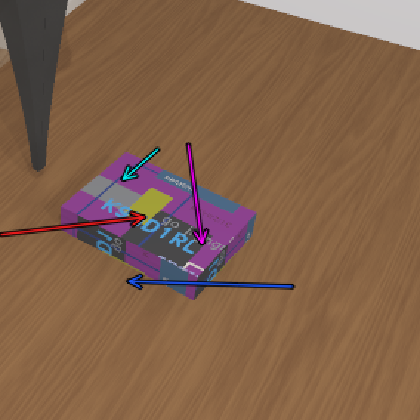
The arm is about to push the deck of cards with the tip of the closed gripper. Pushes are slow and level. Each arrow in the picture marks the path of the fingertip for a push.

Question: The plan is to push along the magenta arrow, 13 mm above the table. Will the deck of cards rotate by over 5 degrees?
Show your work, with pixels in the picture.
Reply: The push goes from [188, 144] to [202, 243].
In the picture, it goes mostly down.
The center of mass is at [157, 221]. Projected to the push's height, it's at [158, 215].
The push's line passes right of the center of mass.
Pushing down, right of the center of mass, turns it clockwise.
Answer: Yes.
